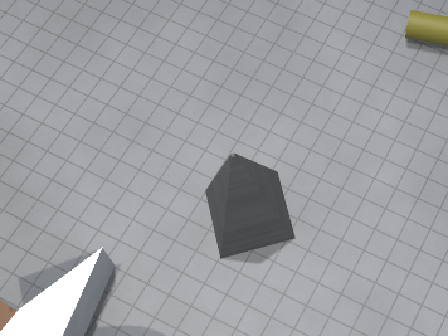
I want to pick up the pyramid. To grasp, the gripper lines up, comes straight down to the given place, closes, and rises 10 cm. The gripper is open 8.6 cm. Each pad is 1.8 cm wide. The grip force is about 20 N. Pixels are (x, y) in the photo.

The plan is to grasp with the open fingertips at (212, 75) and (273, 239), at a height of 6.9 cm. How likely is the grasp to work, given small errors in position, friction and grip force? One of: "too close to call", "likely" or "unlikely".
too close to call
